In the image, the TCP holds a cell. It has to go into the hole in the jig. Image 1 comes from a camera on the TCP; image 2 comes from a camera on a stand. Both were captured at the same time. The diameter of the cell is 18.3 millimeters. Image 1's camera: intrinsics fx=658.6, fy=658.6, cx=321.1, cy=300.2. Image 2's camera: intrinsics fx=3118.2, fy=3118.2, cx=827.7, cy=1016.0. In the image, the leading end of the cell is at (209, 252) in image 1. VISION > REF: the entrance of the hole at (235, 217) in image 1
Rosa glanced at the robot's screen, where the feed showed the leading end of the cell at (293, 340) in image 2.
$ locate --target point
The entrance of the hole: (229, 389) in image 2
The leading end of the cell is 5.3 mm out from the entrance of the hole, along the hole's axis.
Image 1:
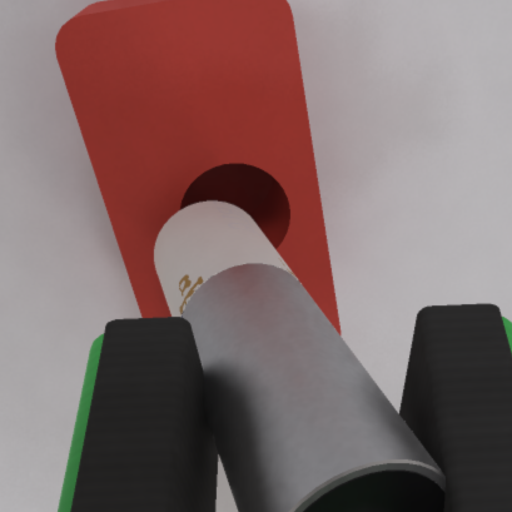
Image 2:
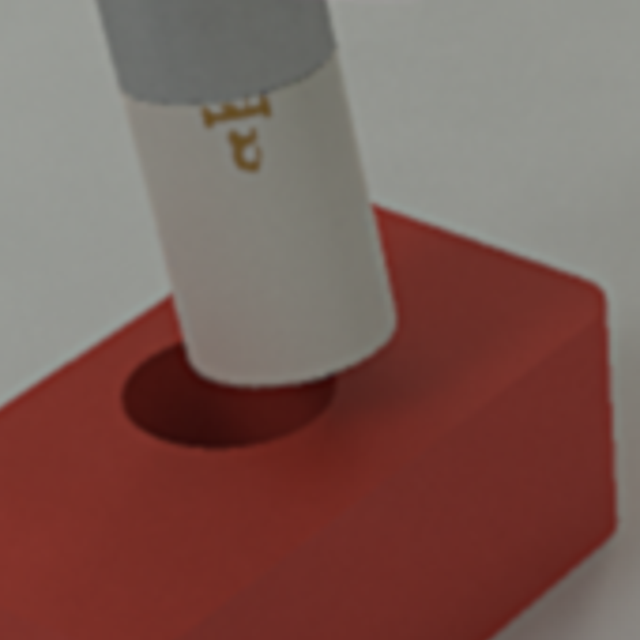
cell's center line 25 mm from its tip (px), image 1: (247, 324)
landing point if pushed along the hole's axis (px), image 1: (208, 240)
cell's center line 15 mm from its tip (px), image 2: (255, 178)
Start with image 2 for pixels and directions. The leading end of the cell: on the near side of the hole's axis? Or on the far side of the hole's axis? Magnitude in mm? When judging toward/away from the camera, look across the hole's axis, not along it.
near side, 1.7 mm
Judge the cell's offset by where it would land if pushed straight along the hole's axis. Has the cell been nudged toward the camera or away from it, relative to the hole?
Toward it
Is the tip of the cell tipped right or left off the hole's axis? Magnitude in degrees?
right, 5.6°
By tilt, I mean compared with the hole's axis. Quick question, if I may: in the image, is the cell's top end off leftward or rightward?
It is off 5.6° leftward.
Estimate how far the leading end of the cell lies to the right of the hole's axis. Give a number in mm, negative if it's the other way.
6.2
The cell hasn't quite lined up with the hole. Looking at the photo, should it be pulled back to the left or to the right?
It should be pulled back to the left.
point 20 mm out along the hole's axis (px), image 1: (247, 266)
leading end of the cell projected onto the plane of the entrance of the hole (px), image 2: (300, 391)
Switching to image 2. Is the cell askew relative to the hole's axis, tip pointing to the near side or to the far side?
near side
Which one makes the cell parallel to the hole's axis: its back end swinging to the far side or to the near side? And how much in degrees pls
near side, 7.2°
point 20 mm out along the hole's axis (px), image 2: (199, 185)
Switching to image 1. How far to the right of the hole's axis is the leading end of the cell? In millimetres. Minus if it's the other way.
-5.4
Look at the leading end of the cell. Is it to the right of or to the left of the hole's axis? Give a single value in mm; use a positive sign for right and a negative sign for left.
-5.4
